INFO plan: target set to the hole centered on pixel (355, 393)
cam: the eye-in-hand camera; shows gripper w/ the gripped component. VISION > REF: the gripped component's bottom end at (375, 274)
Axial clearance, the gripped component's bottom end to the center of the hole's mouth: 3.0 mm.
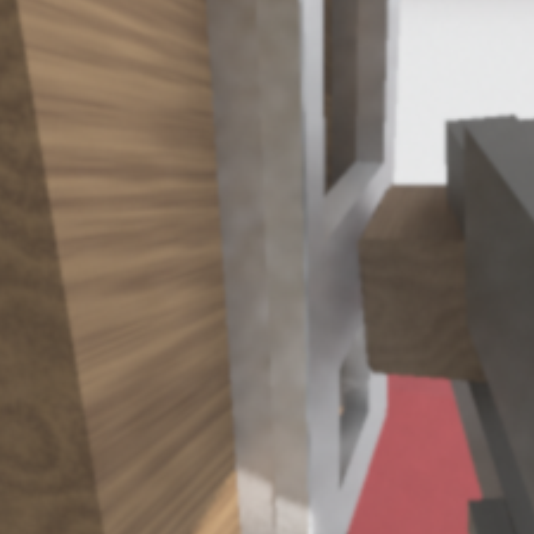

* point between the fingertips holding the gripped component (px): (477, 256)
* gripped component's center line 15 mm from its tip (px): (458, 277)
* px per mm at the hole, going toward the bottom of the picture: 5.2
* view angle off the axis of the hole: 80°
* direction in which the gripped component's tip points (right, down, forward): [-0.96, -0.03, 0.28]
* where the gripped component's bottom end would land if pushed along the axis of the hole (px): (360, 272)
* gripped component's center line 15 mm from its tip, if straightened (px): (458, 283)
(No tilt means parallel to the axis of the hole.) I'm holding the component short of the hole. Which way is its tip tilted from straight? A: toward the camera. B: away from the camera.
B
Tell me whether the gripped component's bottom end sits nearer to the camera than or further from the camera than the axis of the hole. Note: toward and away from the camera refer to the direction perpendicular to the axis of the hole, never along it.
nearer
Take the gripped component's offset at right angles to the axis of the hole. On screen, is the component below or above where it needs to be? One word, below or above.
above
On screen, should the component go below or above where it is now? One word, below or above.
below
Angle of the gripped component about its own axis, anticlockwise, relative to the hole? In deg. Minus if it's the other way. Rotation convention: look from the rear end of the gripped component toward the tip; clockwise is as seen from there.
3
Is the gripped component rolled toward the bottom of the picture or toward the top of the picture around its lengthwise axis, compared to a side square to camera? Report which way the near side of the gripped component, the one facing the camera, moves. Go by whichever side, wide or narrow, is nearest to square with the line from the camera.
down
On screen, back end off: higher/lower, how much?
Higher, 4°
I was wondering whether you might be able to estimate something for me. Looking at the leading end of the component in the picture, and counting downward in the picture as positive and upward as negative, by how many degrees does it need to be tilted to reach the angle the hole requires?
-4°
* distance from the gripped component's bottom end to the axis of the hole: 25.2 mm
